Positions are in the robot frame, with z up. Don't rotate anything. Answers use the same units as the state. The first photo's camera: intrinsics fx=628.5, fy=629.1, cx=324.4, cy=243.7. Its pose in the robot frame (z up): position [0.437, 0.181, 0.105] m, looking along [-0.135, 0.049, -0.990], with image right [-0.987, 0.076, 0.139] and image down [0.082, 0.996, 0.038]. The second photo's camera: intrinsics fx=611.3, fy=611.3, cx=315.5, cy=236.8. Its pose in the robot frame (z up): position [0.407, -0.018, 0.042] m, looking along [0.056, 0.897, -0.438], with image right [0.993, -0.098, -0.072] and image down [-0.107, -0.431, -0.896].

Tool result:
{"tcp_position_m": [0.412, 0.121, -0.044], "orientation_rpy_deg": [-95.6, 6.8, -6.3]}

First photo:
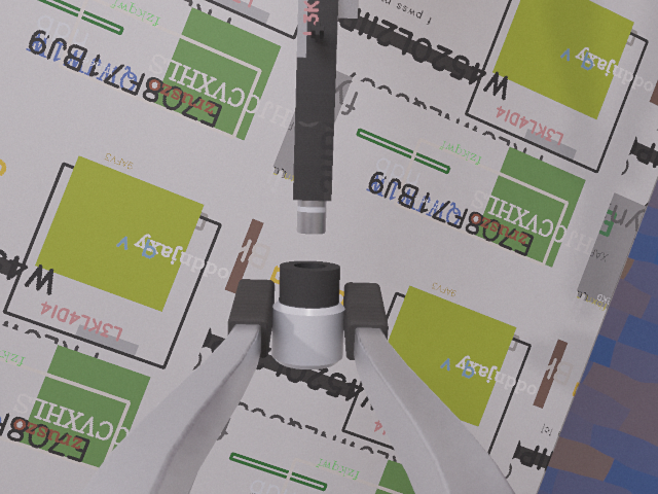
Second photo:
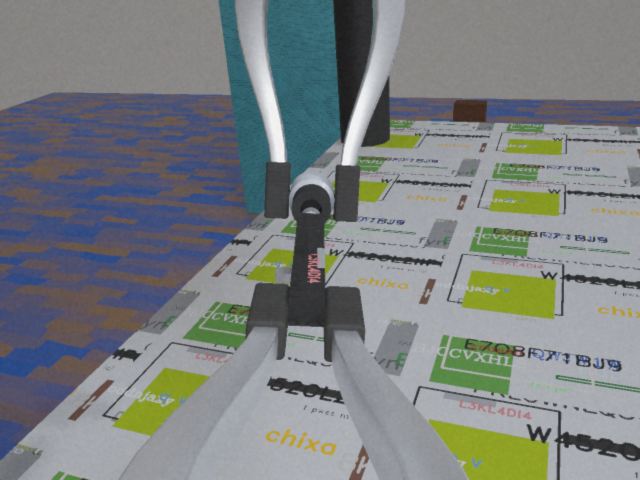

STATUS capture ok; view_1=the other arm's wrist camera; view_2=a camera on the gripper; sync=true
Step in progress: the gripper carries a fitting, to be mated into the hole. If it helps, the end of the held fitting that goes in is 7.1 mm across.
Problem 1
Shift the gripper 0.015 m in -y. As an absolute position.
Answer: [0.412, 0.106, -0.044]
